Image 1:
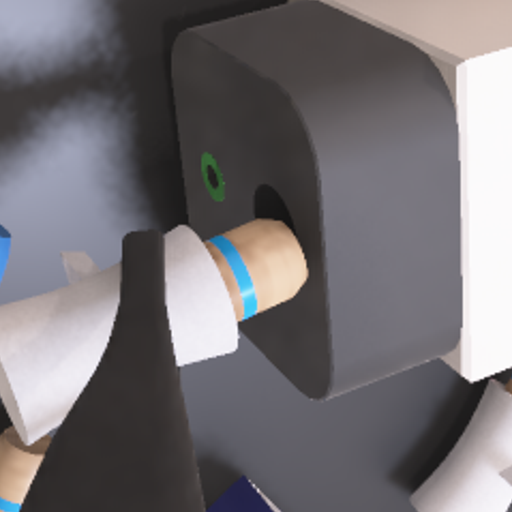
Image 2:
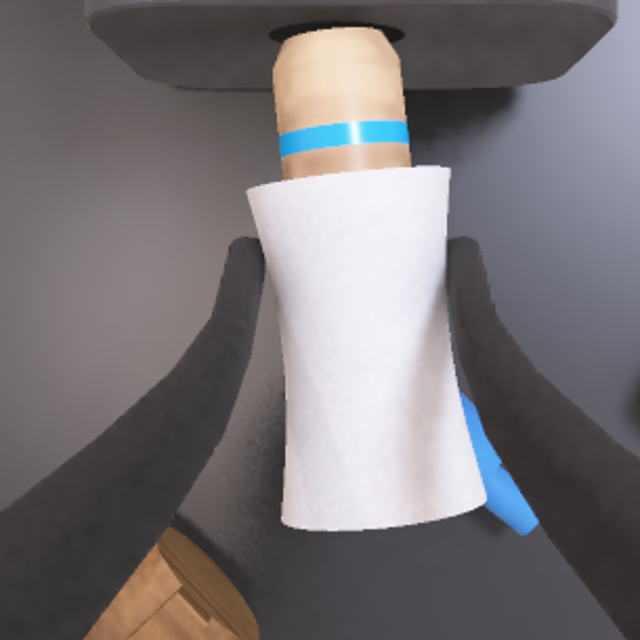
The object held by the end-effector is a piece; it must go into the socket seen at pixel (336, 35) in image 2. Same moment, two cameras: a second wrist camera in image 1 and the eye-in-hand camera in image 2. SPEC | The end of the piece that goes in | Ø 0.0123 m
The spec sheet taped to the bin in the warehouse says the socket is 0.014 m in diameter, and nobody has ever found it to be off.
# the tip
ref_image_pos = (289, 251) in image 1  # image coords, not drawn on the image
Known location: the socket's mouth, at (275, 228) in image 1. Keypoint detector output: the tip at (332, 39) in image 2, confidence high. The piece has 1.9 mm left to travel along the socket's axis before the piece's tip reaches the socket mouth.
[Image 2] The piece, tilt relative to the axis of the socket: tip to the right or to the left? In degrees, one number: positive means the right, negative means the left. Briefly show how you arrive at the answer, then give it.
Tip at (332, 39)
30 mm back along its center line: (366, 349)
If it were straight, that would be at (333, 351)
The difference has a component of 33.3 px to the right
At about 10.5 px/mm, that's 33.3 / 10.5 = 3.2 mm
Its tail end leans asin(3.2 / 30) = 6° that way, so its tip points to the left
Final answer: -6
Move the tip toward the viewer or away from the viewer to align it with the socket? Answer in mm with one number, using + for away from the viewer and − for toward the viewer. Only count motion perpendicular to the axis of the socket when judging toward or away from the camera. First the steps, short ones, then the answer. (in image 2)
Image 2: tip at (332, 39), socket at (336, 35)
Image 1: tip at (289, 251), socket at (275, 228)
Let g be the gap along the axis, d the offset away from image 2's camera, and s the offset to the right in image 2
s ≈ -0.4 mm
In image 2 it looks 0.3 mm out along the axis: 0.98 g + 0.2 d = 0.3
In image 1 it looks 3.8 mm across the axis (down is positive): -0.53 d + 0.85 s = 3.8
Solving: g = 1.9 mm, d = -7.8 mm
Final answer: 7.8
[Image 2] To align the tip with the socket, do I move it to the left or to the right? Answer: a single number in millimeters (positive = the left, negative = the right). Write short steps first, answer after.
Tip at (332, 39), socket at (336, 35)
Gap along the axis ≈ 1.9 mm
Pushed straight in, it lands at (332, 19)
Its miss has a component of 3.9 px to the left
Scale that way ≈ 10.09 px/mm
Offset = 3.9 / 10.09 = 0.4 mm
Final answer: -0.4
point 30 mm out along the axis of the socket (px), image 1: (90, 287)
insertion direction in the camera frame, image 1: [0.91, -0.26, 0.32]
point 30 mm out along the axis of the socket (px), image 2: (337, 328)
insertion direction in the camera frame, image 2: [0.00, -1.00, 0.03]
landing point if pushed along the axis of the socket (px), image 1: (301, 247)
